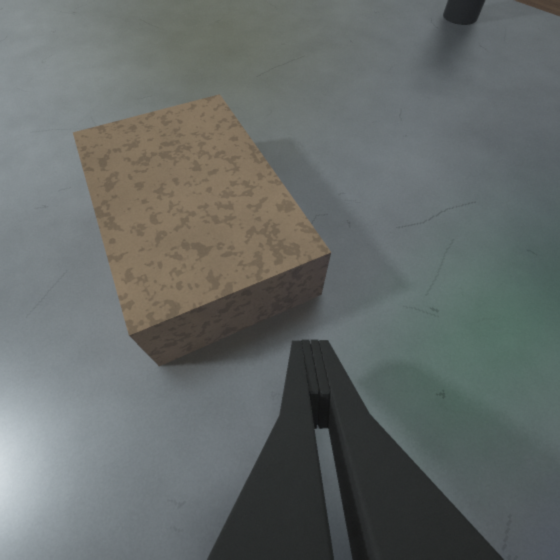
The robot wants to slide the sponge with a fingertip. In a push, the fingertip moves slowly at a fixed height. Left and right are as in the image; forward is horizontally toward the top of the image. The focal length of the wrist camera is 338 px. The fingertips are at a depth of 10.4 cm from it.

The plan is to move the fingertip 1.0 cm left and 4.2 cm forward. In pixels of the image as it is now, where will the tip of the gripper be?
[277, 245]

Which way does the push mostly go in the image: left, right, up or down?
up

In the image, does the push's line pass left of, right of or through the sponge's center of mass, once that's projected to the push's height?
Right of it

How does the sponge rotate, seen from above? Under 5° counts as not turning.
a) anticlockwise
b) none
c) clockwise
a

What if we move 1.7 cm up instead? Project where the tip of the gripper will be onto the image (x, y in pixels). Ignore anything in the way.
[314, 333]

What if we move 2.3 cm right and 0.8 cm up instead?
[390, 346]
